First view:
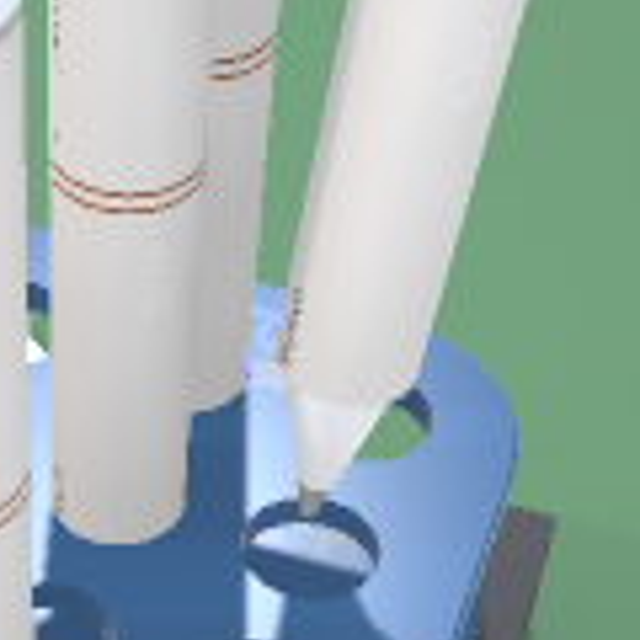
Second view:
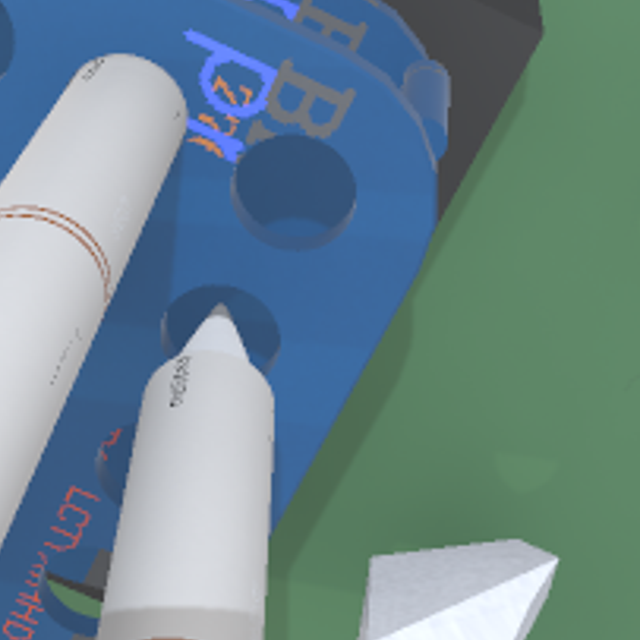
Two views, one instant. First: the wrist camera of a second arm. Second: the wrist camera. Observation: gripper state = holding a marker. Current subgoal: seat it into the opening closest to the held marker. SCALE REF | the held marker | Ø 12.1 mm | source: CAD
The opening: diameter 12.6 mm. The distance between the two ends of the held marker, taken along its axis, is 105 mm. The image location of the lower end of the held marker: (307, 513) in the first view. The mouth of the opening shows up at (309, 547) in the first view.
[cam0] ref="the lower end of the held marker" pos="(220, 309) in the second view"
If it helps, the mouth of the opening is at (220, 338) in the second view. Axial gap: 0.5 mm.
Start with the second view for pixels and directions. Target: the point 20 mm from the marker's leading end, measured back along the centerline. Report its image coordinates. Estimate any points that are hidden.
(208, 413)
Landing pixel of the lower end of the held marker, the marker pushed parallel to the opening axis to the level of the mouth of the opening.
(221, 306)
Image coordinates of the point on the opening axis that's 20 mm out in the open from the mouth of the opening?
(190, 440)
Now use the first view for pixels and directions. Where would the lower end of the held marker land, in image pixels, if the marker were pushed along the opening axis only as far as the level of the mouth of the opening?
(306, 517)
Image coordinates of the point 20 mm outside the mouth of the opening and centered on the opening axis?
(332, 381)
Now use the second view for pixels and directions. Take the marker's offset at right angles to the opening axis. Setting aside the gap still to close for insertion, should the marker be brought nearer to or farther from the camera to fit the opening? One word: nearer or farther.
farther
